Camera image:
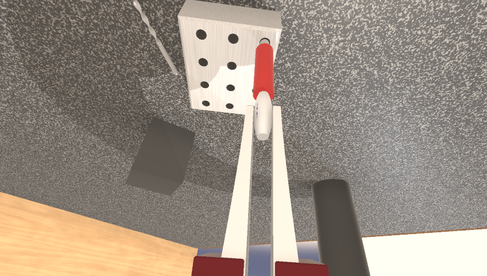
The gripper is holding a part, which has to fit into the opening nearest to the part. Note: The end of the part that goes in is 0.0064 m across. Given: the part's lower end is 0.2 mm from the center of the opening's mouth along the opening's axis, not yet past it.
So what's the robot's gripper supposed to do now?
It's lined up and straight, so push it straight in.
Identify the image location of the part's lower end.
(264, 43)
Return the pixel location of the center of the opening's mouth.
(264, 42)
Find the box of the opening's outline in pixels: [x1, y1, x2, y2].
[259, 37, 270, 47]
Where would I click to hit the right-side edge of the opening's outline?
(270, 42)
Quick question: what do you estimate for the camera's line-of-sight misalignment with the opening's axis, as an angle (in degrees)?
29.8
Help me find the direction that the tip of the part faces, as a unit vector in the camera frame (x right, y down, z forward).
[0.06, -0.79, 0.61]
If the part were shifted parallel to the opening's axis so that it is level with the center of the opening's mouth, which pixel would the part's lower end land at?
(264, 43)
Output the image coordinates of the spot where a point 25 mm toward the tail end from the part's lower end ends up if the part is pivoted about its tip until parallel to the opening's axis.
(263, 65)
